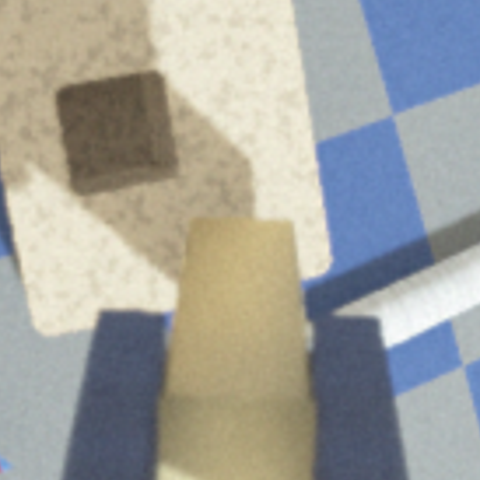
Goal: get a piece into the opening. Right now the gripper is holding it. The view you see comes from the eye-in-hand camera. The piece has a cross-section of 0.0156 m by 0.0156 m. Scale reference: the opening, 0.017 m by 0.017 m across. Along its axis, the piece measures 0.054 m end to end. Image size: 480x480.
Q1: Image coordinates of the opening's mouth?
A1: (118, 133)
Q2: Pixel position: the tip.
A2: (240, 266)
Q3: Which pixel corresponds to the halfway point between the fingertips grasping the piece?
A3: (237, 390)
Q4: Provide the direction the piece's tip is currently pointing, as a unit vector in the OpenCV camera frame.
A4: [-0.04, -0.30, 0.95]
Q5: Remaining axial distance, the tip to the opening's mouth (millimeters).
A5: Hard to tell from nearly end-on: probably 2 to 19 mm. A side view would settle it.
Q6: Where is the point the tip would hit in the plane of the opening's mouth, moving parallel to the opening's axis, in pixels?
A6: (227, 257)
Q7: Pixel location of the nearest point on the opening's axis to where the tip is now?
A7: (126, 136)
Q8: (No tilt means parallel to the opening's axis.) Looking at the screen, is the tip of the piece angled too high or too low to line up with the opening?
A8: Too high
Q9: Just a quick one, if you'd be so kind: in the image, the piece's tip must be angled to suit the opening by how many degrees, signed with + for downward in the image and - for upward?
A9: +11°
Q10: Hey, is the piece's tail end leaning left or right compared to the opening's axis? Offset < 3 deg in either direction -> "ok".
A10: left
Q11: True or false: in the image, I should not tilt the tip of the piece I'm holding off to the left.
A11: False
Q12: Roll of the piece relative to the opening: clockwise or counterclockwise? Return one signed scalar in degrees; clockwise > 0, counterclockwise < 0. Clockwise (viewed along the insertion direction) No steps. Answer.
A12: 10
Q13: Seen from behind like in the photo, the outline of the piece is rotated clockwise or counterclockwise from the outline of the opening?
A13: clockwise
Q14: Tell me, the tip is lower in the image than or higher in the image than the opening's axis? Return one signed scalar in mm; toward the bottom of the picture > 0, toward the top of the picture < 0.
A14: 19.9
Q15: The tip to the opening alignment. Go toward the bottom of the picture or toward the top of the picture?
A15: up
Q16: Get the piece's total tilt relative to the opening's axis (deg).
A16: 19 deg
